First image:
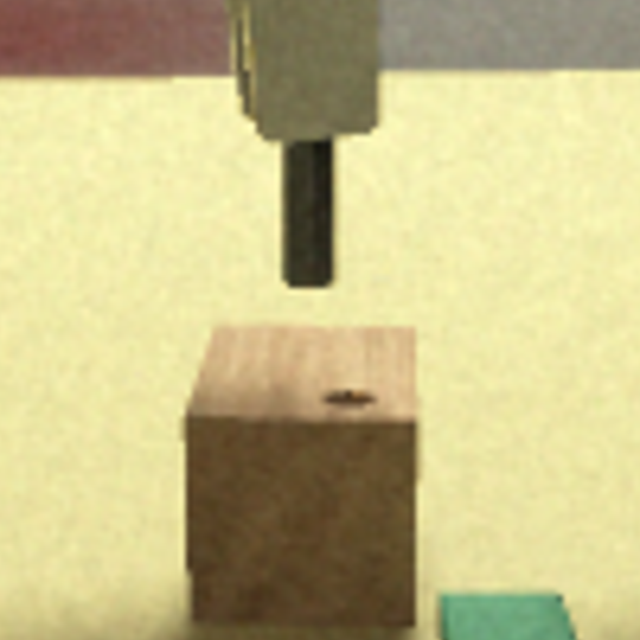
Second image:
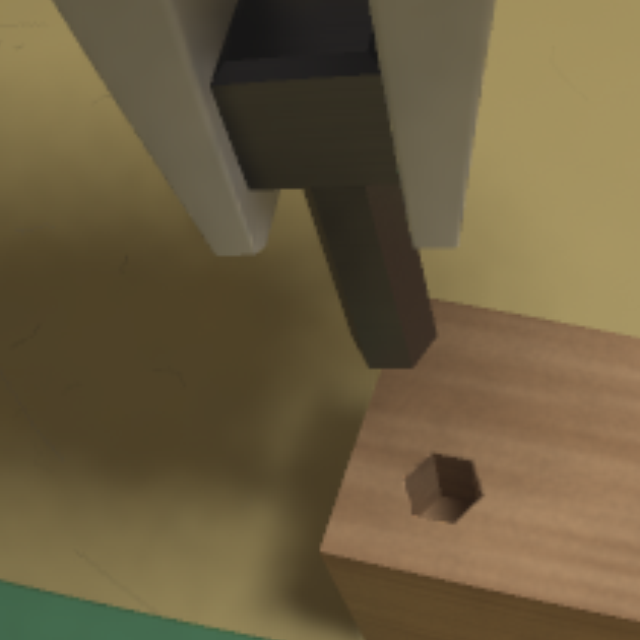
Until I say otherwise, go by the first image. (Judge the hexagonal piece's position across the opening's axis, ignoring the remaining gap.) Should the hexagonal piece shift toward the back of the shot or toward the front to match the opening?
Toward the back

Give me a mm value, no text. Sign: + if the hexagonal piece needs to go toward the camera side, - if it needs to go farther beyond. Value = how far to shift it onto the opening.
-4.3

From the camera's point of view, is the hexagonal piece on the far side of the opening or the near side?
The near side

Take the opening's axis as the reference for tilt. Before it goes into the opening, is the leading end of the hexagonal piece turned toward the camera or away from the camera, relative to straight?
away

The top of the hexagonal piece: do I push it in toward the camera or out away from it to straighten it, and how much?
Out away from the camera, 2 degrees

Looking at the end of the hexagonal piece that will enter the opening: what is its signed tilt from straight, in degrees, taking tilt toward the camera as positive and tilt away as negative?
-2°

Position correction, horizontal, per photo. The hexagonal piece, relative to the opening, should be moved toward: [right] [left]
Right

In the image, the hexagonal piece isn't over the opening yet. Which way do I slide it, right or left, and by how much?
Right, 5.6 mm

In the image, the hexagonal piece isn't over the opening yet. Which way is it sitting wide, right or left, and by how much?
Left, 5.6 mm
